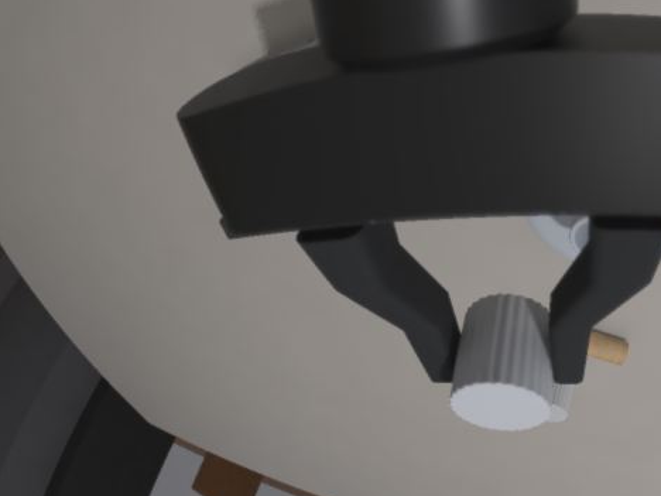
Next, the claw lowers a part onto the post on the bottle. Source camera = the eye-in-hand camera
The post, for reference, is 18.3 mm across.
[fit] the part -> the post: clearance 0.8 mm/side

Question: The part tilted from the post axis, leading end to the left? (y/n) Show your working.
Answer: Leading end at (509, 323)
20 mm back along its center line: (502, 385)
If it were straight, that would be at (491, 383)
The difference has a component of 11.4 px to the right
At about 3.91 px/mm, that's 11.4 / 3.91 = 2.9 mm
Its back end leans asin(2.9 / 20) = 8° that way, so its leading end points to the left
So: yes
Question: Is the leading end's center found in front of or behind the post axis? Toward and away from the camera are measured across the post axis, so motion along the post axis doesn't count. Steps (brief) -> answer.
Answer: Leading end at (509, 323), post at (599, 240)
Gap along the axis ≈ 29.8 mm
Pushed straight on, it lands at (532, 253)
Its miss has a component of 29.5 px away from the viewer
Scale that way ≈ 2.4 px/mm
Offset = 29.5 / 2.4 = 12.3 mm
So: behind
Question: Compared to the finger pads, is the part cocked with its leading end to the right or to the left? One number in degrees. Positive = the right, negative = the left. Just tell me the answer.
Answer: 0
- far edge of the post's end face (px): (591, 261)
